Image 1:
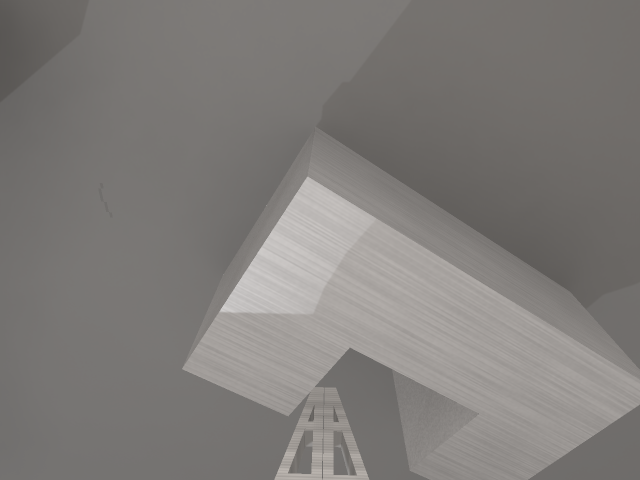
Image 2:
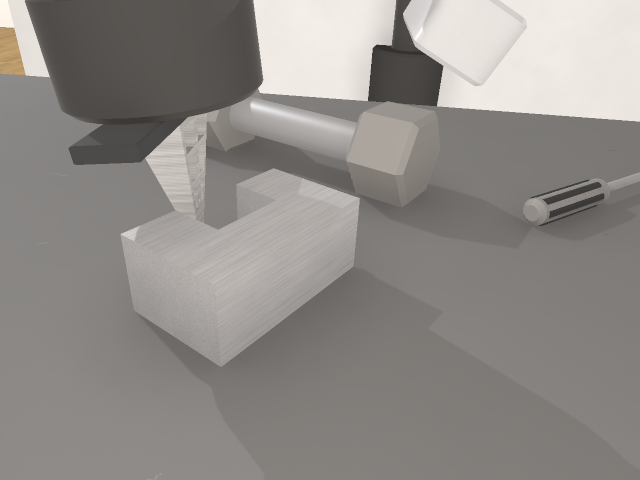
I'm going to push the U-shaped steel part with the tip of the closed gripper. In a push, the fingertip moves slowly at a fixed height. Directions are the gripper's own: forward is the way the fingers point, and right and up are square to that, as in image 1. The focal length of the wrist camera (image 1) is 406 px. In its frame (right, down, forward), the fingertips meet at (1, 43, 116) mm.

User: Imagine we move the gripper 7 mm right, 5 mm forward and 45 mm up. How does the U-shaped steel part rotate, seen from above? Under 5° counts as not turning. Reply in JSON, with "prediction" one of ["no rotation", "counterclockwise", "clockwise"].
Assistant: {"prediction": "clockwise"}
